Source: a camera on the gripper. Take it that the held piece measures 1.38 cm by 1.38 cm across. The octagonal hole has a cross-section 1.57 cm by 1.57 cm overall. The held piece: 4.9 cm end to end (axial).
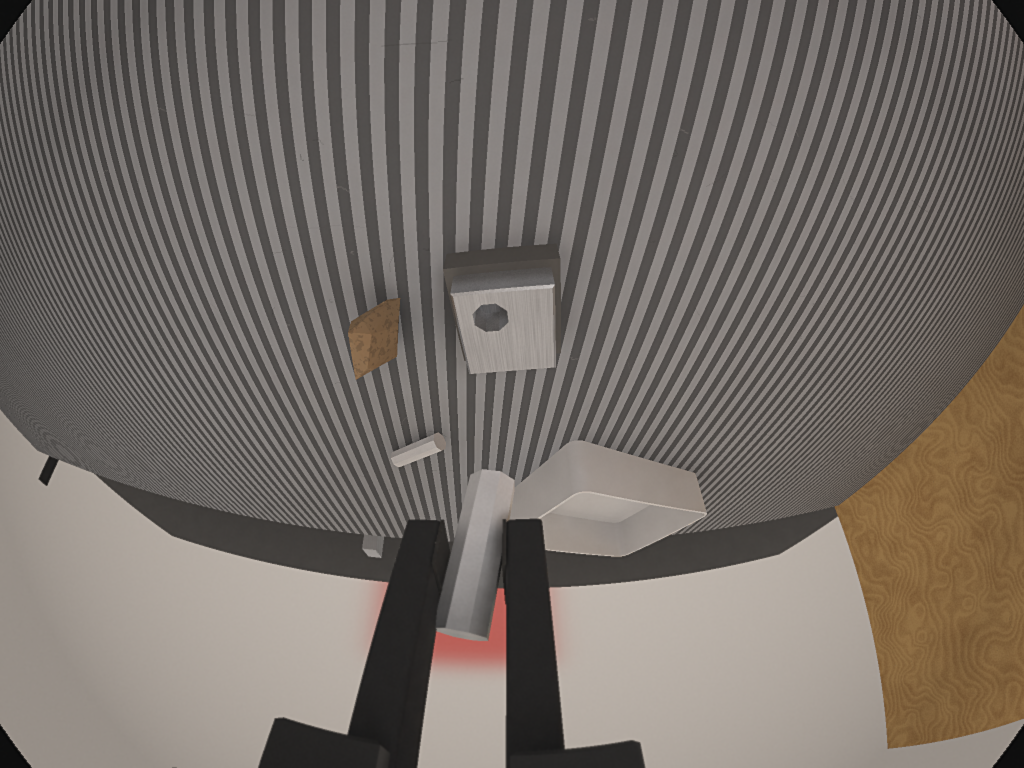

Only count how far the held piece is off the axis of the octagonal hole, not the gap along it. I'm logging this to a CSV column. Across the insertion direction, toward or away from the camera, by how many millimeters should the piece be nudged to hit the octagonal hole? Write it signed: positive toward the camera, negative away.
1.0

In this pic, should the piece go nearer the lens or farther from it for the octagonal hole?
Nearer

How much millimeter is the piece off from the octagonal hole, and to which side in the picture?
1.7 mm to the right

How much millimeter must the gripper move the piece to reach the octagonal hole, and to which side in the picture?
1.7 mm to the left

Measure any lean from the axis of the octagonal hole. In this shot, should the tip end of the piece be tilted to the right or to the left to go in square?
It should be tilted to the left.

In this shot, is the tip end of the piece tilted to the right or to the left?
It's tilted to the right.

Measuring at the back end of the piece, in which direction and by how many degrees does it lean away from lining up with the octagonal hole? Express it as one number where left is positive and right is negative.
+10°

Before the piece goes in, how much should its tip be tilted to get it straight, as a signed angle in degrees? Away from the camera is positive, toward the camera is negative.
-4°
